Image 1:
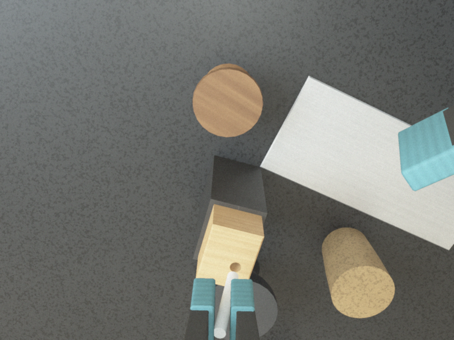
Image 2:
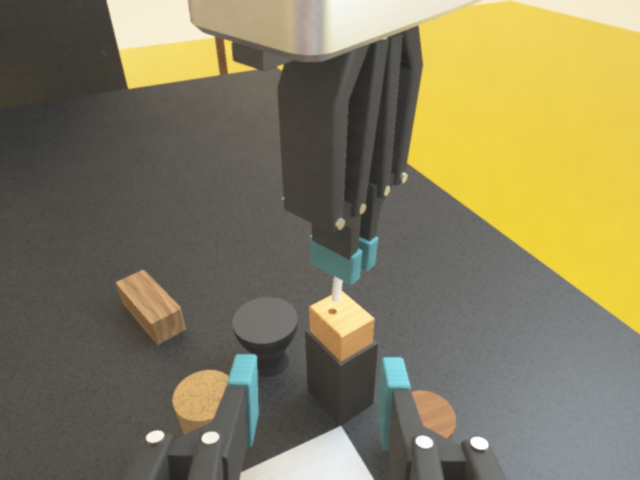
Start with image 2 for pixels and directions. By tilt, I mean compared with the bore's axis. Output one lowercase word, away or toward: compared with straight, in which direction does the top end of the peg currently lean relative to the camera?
away
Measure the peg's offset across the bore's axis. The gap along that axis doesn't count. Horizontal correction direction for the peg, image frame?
left
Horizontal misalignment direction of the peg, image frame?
right
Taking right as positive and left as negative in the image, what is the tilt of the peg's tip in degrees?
-5°
